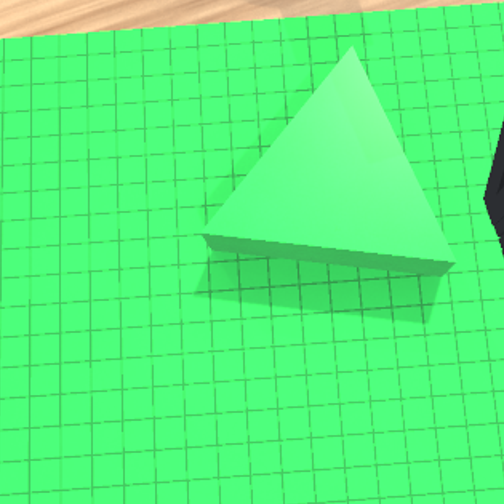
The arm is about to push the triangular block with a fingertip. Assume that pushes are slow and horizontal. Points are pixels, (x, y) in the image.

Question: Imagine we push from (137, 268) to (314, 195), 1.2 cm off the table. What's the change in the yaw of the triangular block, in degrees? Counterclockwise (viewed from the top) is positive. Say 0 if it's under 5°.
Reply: 0
